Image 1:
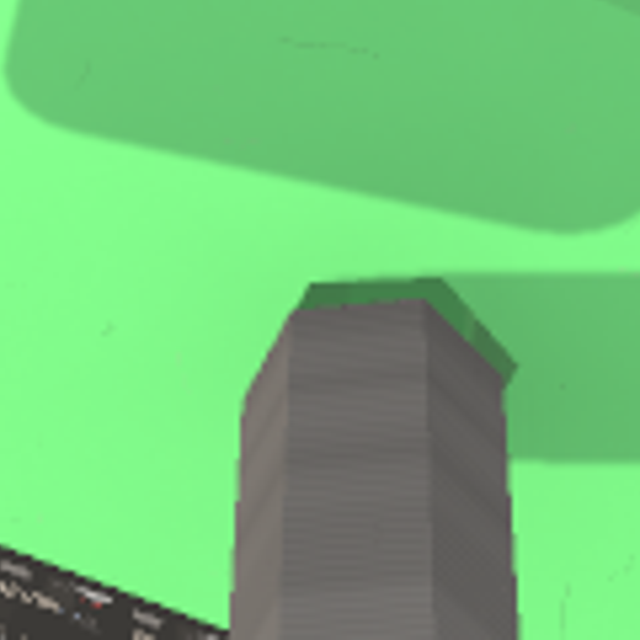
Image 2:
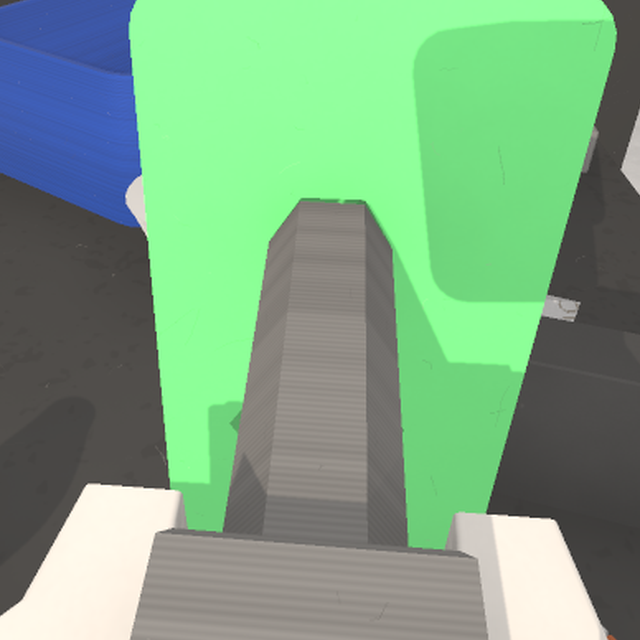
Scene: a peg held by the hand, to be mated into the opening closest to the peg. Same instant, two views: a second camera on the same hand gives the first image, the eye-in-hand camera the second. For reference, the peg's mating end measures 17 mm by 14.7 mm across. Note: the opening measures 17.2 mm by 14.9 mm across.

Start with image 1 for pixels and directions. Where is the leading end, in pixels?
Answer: (372,376)

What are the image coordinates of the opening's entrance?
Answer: (387,372)

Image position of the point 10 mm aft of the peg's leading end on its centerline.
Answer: (372,508)

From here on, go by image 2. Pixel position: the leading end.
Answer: (330,241)

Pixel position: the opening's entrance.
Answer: (330,244)

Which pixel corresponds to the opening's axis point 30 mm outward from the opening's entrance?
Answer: (336,410)

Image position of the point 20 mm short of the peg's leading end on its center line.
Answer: (324,351)

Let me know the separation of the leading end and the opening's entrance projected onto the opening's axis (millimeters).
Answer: 0.9 mm

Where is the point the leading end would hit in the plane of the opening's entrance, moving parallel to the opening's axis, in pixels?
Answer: (330,237)

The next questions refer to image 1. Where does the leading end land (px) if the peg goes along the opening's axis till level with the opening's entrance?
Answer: (372,366)

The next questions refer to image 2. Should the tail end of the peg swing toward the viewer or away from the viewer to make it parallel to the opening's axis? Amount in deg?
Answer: toward, 4 degrees

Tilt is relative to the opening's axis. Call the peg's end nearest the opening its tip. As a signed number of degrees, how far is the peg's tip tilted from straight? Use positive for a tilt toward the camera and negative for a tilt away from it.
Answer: +4°

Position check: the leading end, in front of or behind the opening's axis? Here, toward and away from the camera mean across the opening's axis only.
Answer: in front

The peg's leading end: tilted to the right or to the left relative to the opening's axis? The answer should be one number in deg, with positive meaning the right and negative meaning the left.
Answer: 3

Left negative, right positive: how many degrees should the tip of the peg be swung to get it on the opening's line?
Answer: -3°

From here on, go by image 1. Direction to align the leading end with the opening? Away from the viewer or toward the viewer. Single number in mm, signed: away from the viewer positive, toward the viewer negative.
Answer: 0.3
